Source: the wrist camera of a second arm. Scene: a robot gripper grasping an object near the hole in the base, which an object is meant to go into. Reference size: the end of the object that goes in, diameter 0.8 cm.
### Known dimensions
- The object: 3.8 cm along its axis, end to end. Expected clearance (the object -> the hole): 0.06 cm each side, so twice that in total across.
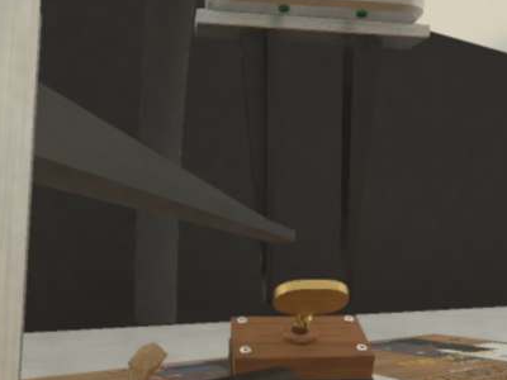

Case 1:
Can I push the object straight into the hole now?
Not yet. Tilt the object's tail end 7 degrees to the left and 32 degrees further from the camera, pivoting on its leading end. Shift the object 1 mm to the left and 3 mm further from the camera. Then slide it straight in.
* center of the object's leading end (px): (302, 321)
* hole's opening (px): (299, 330)
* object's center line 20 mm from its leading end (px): (308, 302)
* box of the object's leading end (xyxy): [294, 314, 309, 328]
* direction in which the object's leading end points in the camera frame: [-0.11, 0.56, 0.82]
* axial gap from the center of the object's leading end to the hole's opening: 7 mm
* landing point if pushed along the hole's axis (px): (301, 333)
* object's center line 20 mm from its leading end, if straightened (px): (305, 286)
